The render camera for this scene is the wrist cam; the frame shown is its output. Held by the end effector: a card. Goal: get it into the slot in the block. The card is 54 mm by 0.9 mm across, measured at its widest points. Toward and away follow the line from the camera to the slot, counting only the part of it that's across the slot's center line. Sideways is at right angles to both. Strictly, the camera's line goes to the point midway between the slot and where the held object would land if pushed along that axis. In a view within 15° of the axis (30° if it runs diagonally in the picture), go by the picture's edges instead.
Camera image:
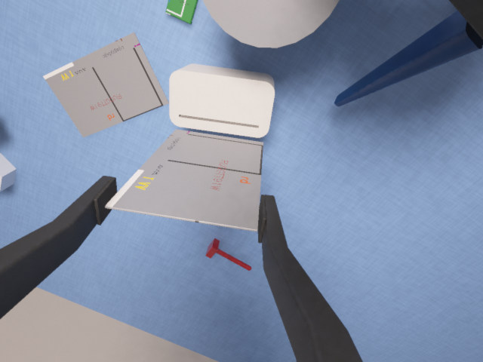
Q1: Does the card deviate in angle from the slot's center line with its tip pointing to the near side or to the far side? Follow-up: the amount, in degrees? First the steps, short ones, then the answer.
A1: If it were straight, the card would be seen about 22° from end-on
It's seen about 22° from end-on
Its rear end leans 22 - 22 = 0°
=> 0°

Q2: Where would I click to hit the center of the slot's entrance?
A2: (218, 121)

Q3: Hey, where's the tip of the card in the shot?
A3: (219, 136)

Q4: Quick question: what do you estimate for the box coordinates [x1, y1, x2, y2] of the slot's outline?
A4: [179, 114, 258, 128]

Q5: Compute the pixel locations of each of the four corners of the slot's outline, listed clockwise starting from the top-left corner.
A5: (179, 114), (258, 125), (257, 128), (179, 117)

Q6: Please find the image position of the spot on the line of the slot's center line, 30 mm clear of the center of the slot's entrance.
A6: (210, 136)

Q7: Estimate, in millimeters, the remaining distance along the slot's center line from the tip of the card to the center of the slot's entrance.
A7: 23.9 mm

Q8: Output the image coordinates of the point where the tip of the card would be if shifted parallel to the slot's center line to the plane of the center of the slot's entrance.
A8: (225, 124)
